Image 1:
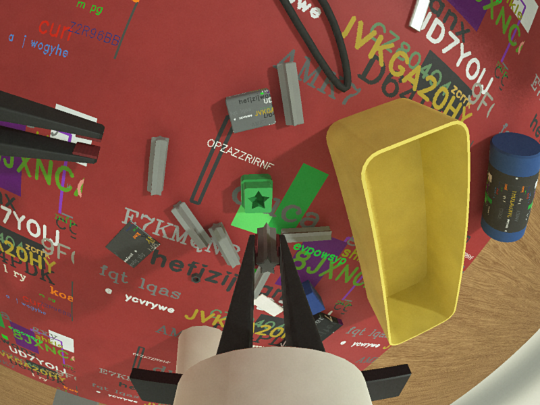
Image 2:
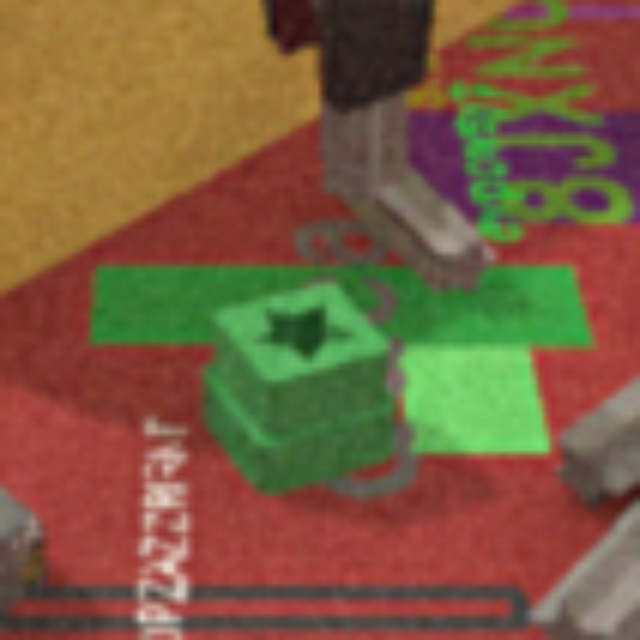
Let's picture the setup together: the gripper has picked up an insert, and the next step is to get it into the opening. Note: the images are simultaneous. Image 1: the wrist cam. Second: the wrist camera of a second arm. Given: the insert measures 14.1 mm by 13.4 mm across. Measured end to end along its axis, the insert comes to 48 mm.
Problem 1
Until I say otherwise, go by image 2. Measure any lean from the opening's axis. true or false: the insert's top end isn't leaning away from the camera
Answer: true

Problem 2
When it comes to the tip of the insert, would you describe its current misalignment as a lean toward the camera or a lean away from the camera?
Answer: Away

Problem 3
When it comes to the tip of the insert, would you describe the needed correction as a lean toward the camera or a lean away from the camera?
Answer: Toward

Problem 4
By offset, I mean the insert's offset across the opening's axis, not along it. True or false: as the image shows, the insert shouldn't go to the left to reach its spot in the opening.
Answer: False

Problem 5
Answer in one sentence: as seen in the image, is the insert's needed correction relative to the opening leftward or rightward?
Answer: Its needed correction is leftward.

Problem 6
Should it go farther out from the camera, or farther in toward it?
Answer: Farther in toward the camera, 9.5 mm.

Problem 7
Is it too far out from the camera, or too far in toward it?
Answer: Too far out from the camera, 9.5 mm.
